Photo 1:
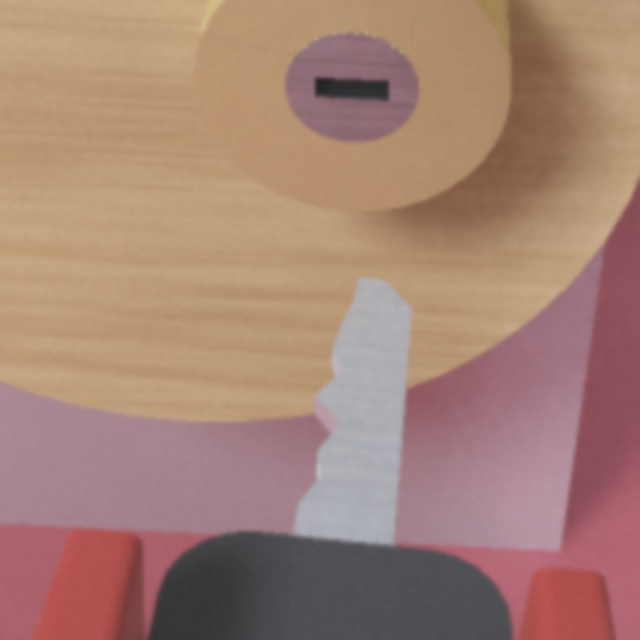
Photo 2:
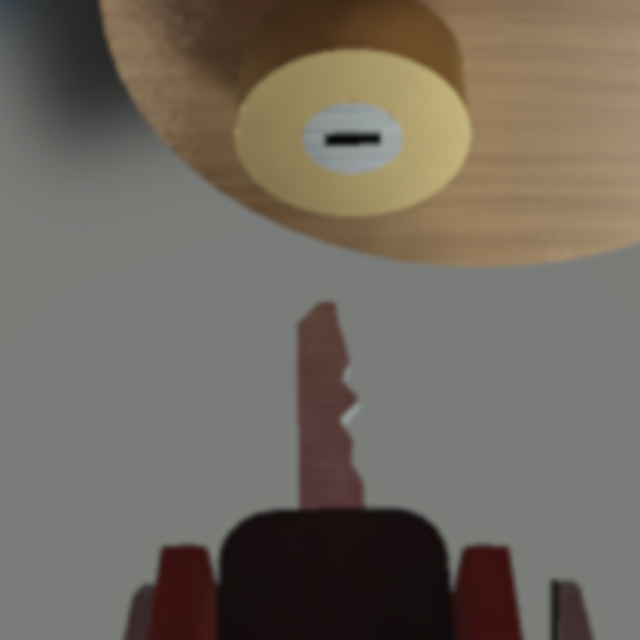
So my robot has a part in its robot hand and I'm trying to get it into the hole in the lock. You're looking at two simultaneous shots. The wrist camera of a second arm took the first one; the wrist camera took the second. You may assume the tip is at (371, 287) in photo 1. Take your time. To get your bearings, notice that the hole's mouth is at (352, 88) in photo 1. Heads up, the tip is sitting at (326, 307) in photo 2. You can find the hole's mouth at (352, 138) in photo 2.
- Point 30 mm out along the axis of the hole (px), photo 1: (329, 307)
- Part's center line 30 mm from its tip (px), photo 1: (336, 599)
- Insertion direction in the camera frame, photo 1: [0.03, -0.60, 0.80]
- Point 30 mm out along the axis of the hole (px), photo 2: (355, 324)
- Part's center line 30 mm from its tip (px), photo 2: (333, 547)
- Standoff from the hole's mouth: 28 mm
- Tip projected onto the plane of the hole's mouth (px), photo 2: (327, 140)
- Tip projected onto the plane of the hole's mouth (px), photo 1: (385, 90)
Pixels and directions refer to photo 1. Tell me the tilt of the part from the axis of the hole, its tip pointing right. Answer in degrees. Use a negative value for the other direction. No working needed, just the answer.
+1.4
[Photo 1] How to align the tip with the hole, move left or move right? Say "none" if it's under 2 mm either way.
Left
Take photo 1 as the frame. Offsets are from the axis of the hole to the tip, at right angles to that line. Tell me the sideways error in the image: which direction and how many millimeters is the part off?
Right, 3 mm
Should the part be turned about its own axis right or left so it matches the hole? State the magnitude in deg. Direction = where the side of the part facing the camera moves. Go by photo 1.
Left, 3.0°
